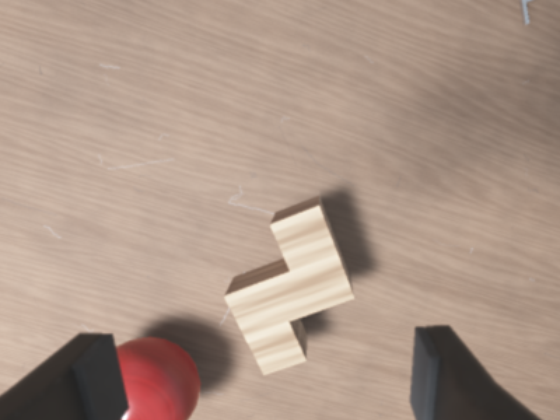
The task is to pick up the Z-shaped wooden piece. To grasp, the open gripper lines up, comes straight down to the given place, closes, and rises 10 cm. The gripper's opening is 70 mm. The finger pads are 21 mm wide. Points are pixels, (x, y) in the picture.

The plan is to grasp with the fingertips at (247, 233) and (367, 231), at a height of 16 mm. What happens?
It's held firmly, and lifts cleanly.
